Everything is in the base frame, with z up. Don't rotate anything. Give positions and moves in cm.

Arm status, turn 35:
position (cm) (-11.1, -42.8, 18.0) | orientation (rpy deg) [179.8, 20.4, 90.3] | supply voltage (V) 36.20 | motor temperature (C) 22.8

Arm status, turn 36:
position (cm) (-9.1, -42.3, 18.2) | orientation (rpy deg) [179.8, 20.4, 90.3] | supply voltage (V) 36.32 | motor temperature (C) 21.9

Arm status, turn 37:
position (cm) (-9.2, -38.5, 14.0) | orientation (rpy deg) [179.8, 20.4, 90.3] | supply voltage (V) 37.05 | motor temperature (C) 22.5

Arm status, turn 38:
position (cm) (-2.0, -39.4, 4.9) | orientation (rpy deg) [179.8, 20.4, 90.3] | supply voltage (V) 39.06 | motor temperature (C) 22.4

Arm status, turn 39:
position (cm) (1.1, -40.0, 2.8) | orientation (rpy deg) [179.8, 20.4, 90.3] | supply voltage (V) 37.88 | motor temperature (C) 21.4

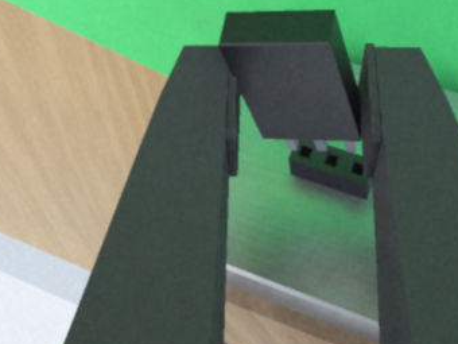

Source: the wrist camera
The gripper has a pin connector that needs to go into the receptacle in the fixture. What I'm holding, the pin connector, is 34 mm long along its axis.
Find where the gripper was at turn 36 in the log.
(-9.1, -42.3, 18.2)

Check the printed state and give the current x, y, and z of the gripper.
(1.1, -40.0, 2.8)

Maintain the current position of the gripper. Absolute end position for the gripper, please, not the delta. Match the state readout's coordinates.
(1.1, -40.0, 2.8)

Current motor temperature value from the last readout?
21.4 C
